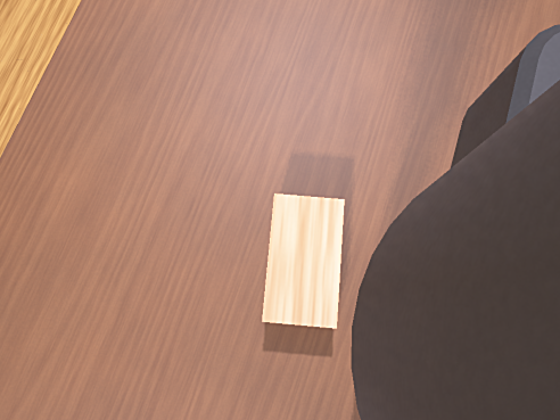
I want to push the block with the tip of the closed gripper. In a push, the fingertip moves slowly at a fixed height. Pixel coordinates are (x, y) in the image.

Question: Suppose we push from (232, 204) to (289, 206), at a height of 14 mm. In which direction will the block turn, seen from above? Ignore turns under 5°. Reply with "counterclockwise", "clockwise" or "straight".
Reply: clockwise
